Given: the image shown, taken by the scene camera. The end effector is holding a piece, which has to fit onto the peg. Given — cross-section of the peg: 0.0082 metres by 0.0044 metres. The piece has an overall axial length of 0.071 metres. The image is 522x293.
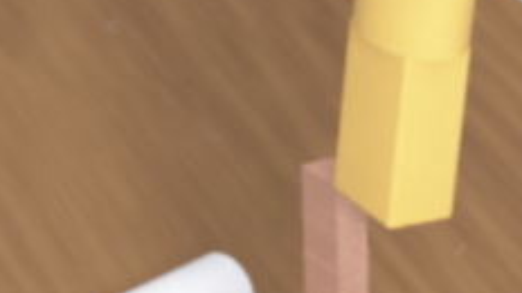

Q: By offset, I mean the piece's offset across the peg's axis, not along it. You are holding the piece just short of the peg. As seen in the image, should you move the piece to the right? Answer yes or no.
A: No

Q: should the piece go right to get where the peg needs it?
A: no

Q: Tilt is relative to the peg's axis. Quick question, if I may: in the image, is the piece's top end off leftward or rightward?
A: It is off 6° rightward.

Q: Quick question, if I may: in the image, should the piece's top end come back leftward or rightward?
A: It should come back 6° leftward.

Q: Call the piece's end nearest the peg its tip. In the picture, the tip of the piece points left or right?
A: left

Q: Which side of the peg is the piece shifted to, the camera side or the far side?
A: The camera side, 11 mm.

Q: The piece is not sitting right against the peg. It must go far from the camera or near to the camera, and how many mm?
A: Far from the camera, by 11 mm.
